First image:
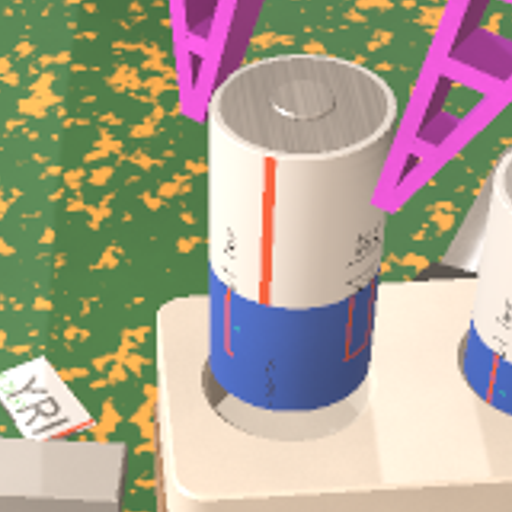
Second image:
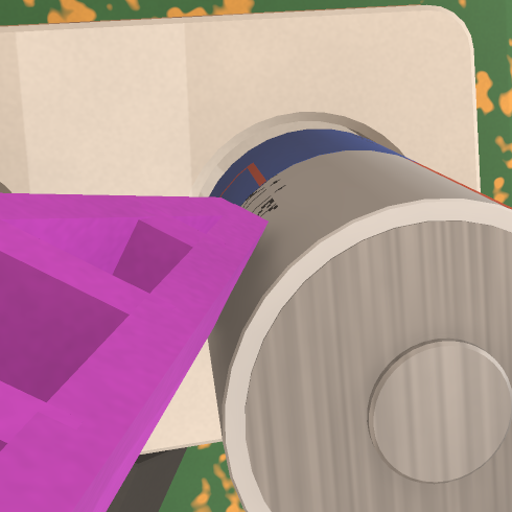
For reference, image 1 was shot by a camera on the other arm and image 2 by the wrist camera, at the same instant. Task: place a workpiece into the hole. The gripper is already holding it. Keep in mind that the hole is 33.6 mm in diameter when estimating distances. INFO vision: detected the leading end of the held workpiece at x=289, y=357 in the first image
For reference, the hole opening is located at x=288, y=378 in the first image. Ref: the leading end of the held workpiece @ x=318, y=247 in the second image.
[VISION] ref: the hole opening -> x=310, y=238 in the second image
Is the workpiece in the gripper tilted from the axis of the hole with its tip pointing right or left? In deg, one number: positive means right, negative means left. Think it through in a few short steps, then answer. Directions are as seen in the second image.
Tip at x=318, y=247
50 mm back along its center line: x=405, y=363
If it were straight, that would be at x=406, y=361
The difference has a component of 1.0 px left
At about 11.0 px/mm, that's 1.0 / 11.0 = 0.1 mm
Its back end leans asin(0.1 / 50) = 0° that way
Final answer: 0

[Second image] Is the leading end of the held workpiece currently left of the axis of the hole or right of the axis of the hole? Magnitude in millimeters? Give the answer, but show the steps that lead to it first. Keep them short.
Tip at x=318, y=247, hole at x=310, y=238
Gap along the axis ≈ 6.0 mm
Pushed straight in, it lands at x=311, y=239
Its miss has a component of 1.3 px right
Scale that way ≈ 6.91 px/mm
Offset = 1.3 / 6.91 = 0.2 mm
Final answer: Right, 0.2 mm

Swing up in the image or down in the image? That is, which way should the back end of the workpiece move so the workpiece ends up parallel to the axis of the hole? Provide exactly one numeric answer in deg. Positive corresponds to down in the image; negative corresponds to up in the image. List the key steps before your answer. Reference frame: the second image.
Tip at x=318, y=247
50 mm back along its center line: x=405, y=363
If it were straight, that would be at x=406, y=361
The difference has a component of 2.0 px down in the image
At about 10.79 px/mm, that's 2.0 / 10.79 = 0.2 mm
Its back end leans asin(0.2 / 50) = 0° that way
Final answer: 0
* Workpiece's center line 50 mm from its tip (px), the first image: x=300, y=155
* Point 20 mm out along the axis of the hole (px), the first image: x=292, y=306
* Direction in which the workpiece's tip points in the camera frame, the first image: [0.06, 0.68, 0.73]
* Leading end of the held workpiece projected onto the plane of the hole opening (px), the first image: x=287, y=378

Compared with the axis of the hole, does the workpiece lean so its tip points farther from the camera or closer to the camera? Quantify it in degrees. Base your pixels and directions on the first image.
0°
